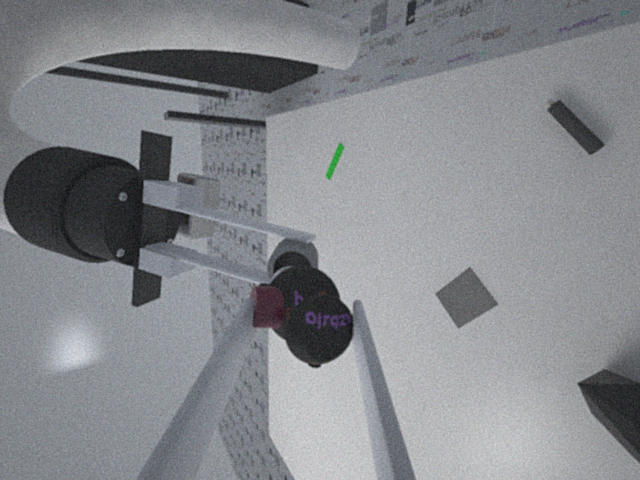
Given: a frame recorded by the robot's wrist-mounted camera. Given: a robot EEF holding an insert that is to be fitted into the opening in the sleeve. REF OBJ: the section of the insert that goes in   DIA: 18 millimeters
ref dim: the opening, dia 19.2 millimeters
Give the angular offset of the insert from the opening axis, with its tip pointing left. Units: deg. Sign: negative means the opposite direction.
19.4

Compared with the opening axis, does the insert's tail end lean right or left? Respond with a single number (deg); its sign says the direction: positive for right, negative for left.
19.4

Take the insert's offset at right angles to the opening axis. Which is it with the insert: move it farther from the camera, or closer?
Move it closer to the camera, 2.2 mm.

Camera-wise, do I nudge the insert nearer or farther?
nearer

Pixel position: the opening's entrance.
(292, 270)

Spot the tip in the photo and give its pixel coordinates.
(288, 283)

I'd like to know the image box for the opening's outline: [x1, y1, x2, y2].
[274, 252, 310, 287]

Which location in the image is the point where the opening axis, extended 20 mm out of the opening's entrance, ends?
(288, 283)

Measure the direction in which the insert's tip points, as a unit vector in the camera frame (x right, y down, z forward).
[-0.34, -0.24, 0.91]

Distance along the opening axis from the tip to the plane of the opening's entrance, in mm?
14.5 mm

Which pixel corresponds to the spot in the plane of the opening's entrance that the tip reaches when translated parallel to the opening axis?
(291, 273)
